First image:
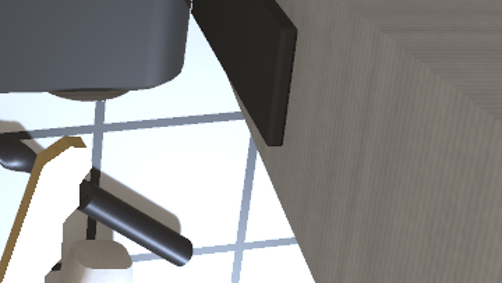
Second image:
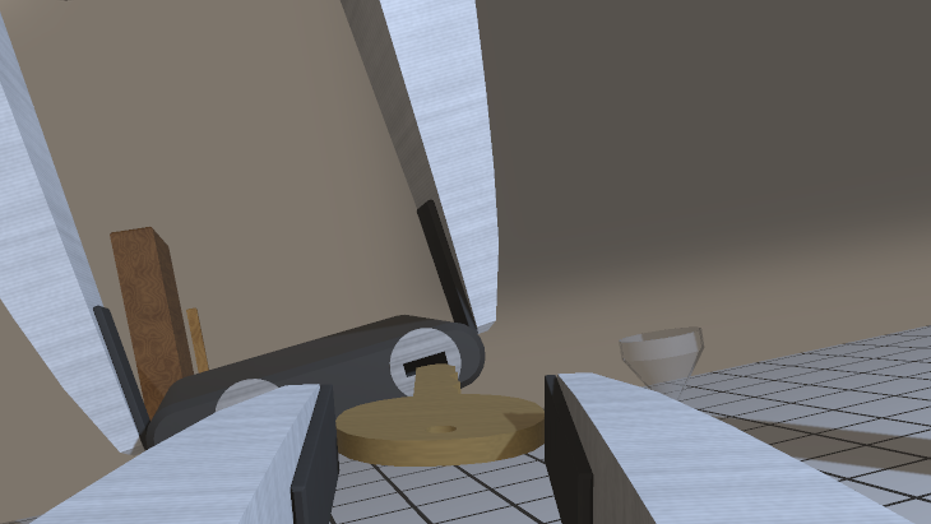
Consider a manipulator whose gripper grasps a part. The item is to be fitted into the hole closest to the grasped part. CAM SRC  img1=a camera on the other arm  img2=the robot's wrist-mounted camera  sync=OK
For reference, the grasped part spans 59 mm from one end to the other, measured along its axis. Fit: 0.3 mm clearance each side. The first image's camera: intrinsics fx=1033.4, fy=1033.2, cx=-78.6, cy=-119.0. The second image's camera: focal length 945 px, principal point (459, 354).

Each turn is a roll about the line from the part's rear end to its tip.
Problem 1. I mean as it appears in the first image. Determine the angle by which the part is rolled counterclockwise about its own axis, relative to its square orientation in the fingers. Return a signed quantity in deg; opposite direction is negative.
0.0

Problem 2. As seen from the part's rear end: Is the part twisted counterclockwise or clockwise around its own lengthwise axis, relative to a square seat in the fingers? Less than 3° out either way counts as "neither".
neither
